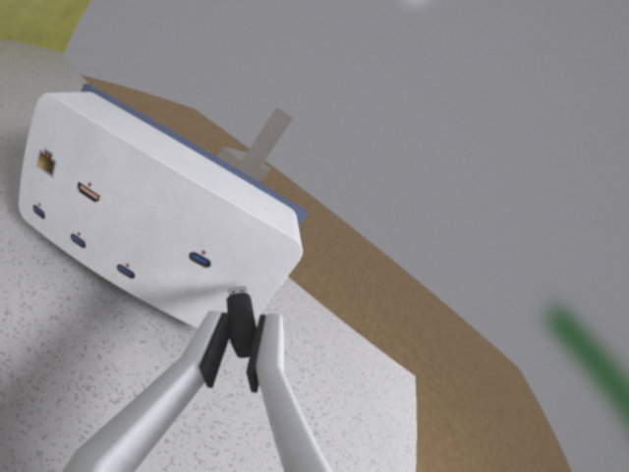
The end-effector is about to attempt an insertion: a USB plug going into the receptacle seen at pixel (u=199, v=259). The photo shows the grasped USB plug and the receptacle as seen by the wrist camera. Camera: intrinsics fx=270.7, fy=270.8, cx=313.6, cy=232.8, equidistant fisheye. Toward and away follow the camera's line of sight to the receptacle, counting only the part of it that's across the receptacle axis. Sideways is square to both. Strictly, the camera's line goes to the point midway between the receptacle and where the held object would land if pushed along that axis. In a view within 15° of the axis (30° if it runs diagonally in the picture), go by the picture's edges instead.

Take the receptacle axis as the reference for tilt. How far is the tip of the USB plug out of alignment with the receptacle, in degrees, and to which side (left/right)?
12 degrees, left
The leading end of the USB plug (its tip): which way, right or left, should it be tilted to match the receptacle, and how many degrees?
Right, 12°
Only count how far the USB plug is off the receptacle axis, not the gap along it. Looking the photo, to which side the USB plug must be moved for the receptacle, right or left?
Left
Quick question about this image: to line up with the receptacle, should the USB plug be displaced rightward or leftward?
It should be displaced leftward.
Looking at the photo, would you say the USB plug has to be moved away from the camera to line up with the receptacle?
No
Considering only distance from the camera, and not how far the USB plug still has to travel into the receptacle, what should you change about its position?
Move it closer to the camera
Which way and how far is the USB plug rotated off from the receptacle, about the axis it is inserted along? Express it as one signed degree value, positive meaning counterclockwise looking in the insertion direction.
+35°
